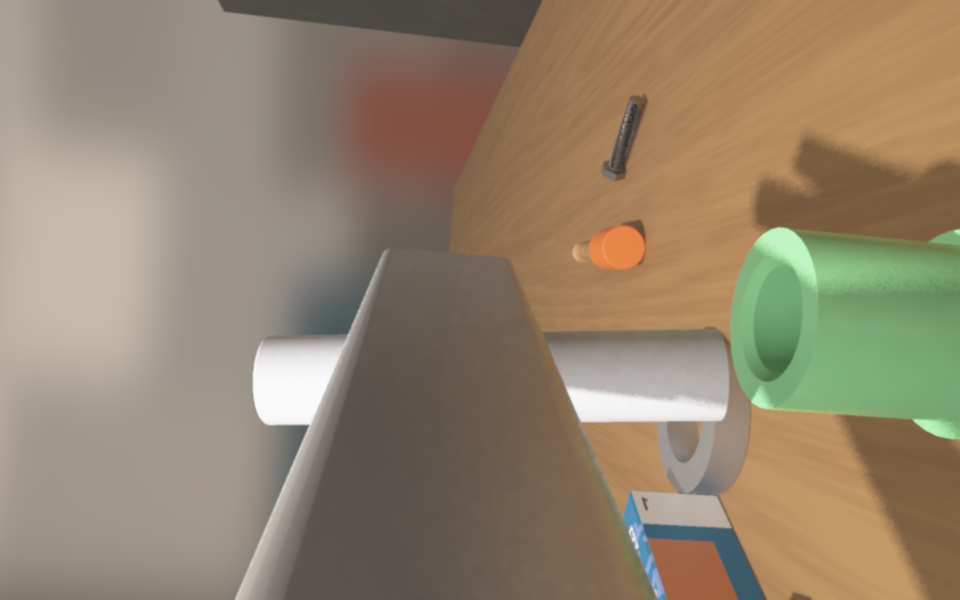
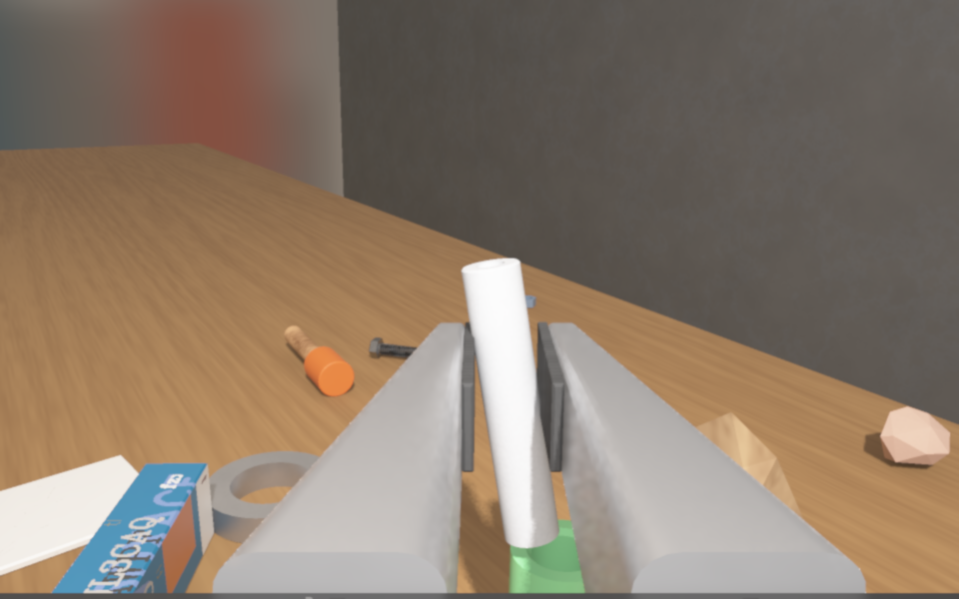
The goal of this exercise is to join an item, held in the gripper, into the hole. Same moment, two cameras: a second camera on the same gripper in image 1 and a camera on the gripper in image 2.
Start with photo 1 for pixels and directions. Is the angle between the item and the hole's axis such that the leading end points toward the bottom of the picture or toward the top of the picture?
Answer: up

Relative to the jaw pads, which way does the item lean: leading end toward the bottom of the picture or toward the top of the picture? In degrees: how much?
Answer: 9° up

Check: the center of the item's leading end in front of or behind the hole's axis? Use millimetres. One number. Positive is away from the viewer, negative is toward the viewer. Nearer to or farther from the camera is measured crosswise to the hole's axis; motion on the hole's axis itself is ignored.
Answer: 1.2

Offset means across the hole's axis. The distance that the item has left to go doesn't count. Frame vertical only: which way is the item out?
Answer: Toward the bottom

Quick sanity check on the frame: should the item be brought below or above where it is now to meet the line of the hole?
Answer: Above

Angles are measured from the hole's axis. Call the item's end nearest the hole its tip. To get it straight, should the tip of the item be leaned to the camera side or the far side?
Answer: Lean it 10° to the far side.

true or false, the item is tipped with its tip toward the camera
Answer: true

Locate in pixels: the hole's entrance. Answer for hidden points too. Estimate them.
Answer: (769, 317)

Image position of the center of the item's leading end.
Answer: (717, 374)

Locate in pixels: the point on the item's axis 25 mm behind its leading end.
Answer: (509, 377)

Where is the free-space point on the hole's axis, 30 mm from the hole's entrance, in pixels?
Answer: (523, 297)

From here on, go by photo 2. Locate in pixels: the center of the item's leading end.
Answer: (532, 533)

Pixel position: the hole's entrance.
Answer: (562, 548)

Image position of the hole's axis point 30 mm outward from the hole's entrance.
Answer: (570, 415)

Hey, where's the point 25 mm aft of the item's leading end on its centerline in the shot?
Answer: (513, 416)

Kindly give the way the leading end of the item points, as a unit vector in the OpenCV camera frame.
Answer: [0.15, 0.97, 0.20]

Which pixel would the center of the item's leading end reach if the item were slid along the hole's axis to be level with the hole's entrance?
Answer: (531, 556)

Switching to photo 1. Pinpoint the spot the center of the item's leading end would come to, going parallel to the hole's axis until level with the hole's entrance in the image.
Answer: (760, 377)

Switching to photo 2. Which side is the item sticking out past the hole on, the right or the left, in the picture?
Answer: left

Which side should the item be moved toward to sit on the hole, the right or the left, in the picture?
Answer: right
